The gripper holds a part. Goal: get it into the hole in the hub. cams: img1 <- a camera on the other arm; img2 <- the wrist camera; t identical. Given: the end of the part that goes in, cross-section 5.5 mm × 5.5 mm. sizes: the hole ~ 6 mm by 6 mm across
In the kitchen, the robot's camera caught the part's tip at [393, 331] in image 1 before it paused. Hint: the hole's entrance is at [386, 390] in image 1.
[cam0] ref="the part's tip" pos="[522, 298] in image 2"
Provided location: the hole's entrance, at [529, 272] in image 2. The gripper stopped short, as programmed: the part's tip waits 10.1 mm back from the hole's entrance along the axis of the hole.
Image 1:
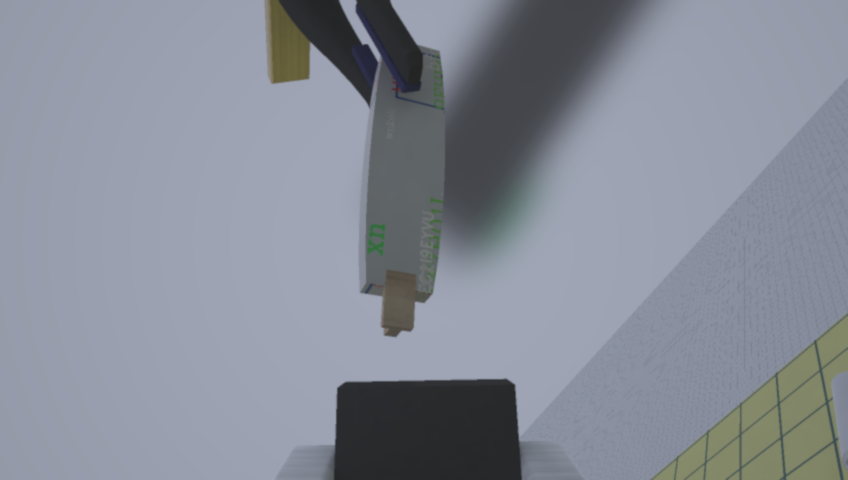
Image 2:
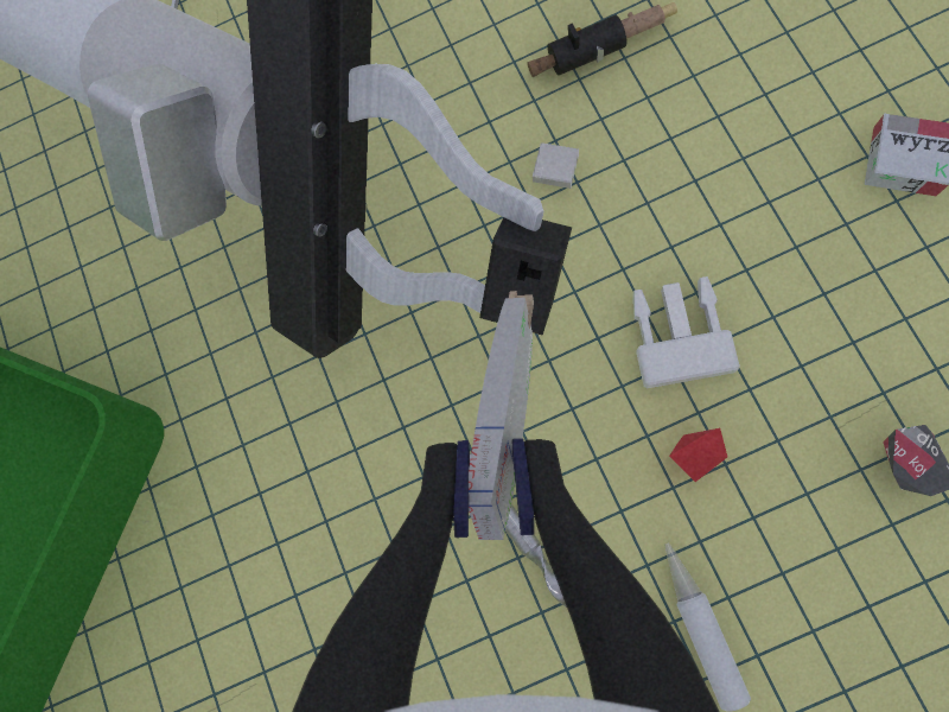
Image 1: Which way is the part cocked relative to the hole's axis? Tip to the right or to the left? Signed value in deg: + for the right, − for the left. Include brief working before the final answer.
Tip at [393, 331]
50 mm back along its center line: [407, 107]
If it were straight, that would be at [393, 89]
The difference has a component of 13.6 px to the right
At about 4.83 px/mm, that's 13.6 / 4.83 = 2.8 mm
Its rear end leans asin(2.8 / 50) = 3° that way, so its tip points to the left
So: -3

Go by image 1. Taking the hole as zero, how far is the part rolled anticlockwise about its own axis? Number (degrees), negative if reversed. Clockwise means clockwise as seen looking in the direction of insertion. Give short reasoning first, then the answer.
Across its tip, its midline runs from [378, 329] to [409, 334]
Matched to the hole, that would run from [378, 331] to [409, 332]
So it's rolled about 19° anticlockwise
So: 19

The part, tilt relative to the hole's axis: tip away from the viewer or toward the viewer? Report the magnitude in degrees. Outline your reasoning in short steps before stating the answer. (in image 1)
Tip at [393, 331]
50 mm back along its center line: [407, 107]
If it were straight, that would be at [393, 89]
The difference has a component of 16.0 px away from the viewer
At about 2.8 px/mm, that's 16.0 / 2.8 = 5.7 mm
Its rear end leans asin(5.7 / 50) = 7° that way, so its tip points toward the viewer
So: toward, 7°

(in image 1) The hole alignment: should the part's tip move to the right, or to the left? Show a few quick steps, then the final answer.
Tip at [393, 331], hole at [386, 390]
Gap along the axis ≈ 10.1 mm
Pushed straight in, it lands at [393, 391]
Its miss has a component of 7.4 px to the right
Scale that way ≈ 6.0 px/mm
Offset = 7.4 / 6.0 = 1.2 mm
So: left
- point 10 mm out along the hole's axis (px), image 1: [386, 331]
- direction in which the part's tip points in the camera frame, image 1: [-0.03, 0.88, -0.48]
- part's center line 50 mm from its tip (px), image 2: [496, 454]
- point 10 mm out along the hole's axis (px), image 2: [521, 294]
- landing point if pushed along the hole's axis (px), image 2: [530, 277]
